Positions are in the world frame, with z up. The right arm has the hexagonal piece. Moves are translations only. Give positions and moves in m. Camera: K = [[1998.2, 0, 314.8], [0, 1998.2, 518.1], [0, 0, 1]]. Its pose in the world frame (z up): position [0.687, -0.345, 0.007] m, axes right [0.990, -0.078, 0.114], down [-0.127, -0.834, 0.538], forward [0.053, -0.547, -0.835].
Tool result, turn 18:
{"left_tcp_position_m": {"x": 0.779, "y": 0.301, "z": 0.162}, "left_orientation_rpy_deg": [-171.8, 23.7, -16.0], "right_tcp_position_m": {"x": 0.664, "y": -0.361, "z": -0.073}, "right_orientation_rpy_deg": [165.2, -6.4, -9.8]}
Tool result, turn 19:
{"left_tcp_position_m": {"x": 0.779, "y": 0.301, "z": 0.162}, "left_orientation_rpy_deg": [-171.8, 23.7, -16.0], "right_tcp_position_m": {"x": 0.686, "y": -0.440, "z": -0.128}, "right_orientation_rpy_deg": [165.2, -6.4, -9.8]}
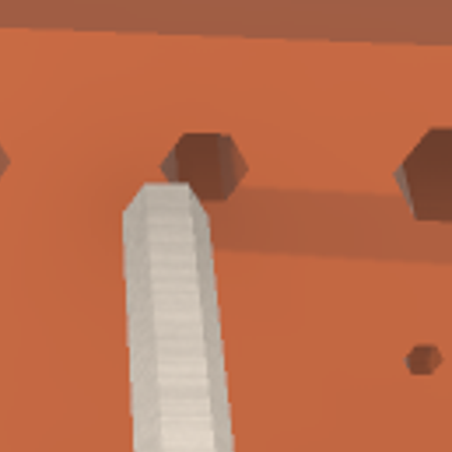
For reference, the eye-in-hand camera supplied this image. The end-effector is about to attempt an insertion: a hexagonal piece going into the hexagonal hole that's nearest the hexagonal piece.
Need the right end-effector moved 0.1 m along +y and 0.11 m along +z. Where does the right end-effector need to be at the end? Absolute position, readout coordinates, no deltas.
{"x": 0.686, "y": -0.340, "z": -0.018}

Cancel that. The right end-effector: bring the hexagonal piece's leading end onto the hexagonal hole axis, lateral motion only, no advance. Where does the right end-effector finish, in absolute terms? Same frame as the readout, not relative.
{"x": 0.691, "y": -0.435, "z": -0.127}

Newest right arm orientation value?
[165.2, -6.4, -9.8]

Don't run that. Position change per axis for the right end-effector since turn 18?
{"x": 0.022, "y": -0.079, "z": -0.055}
